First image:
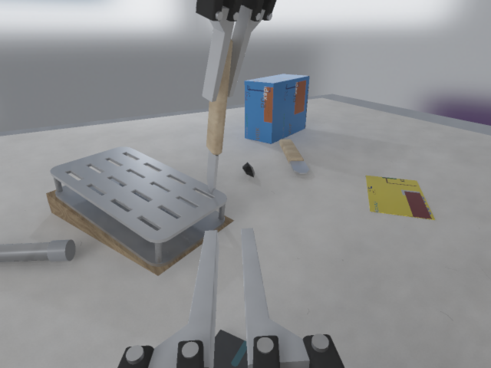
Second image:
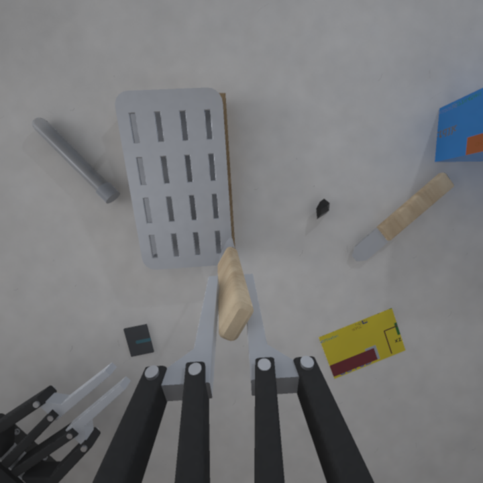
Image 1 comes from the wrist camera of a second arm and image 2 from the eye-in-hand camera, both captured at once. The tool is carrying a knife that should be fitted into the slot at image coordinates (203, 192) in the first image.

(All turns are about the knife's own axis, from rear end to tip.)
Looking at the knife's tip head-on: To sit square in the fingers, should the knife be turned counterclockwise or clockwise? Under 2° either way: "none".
Clockwise
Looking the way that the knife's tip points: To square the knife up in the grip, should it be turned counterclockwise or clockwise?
Counterclockwise
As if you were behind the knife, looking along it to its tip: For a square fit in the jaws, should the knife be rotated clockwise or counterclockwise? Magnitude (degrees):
31.9° counterclockwise
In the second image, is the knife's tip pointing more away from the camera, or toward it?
Away
